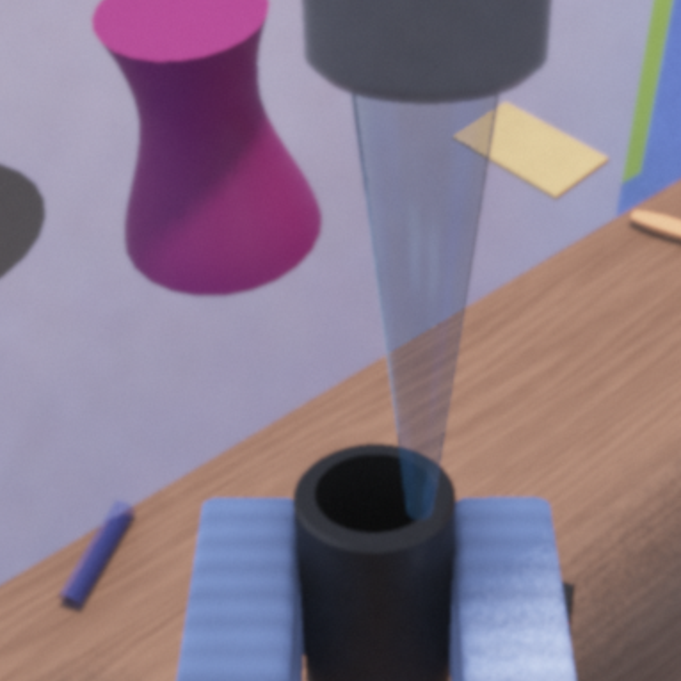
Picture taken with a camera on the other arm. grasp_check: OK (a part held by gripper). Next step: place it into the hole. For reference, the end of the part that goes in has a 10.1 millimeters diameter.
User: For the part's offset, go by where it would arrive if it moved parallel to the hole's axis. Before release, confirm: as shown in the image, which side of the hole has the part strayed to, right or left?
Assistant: Right
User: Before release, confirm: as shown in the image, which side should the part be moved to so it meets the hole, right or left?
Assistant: Left
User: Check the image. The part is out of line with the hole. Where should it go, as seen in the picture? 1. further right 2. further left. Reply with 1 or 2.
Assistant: 2
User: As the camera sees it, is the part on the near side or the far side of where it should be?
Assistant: the near side
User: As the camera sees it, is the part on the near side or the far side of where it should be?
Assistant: the near side
